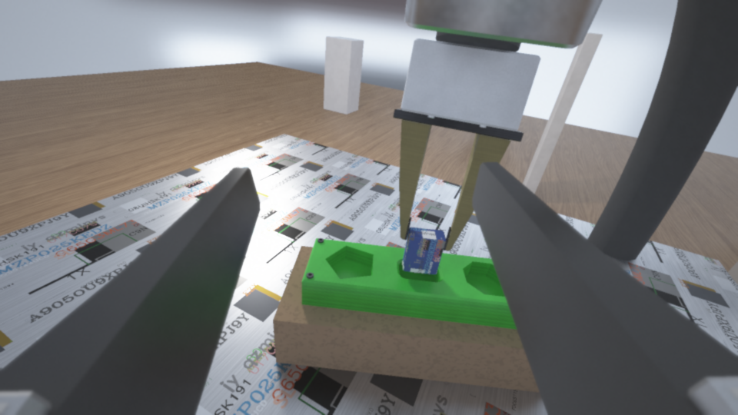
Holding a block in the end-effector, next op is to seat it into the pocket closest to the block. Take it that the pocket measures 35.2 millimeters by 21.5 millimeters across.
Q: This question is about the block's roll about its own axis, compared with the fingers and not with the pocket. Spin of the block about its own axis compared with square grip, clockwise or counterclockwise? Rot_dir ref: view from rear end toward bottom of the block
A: counterclockwise
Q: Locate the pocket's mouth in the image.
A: [419, 270]
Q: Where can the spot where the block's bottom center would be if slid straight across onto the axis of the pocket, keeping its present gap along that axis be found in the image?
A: [420, 265]
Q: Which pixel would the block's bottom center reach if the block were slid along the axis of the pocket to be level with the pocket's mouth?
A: [417, 271]
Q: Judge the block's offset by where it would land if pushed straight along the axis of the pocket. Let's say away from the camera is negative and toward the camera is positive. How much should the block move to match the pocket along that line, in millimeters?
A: -3.1 mm
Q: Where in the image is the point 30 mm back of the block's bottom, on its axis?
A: [426, 238]
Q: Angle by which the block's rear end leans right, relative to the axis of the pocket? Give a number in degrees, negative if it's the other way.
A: -0.1
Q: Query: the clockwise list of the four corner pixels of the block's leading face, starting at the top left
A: [402, 260], [434, 263], [436, 274], [403, 270]
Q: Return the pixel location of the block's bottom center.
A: [419, 267]
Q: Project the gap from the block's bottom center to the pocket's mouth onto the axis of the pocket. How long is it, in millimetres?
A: 5.2 mm
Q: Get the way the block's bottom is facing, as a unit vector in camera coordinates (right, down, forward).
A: [-0.10, 0.85, 0.51]
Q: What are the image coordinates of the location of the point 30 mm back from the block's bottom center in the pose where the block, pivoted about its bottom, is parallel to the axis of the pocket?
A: [426, 238]
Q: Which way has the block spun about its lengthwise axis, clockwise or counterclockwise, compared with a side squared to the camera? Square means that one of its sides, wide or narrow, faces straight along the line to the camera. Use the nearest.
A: counterclockwise
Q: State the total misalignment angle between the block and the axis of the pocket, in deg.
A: 0.1 deg
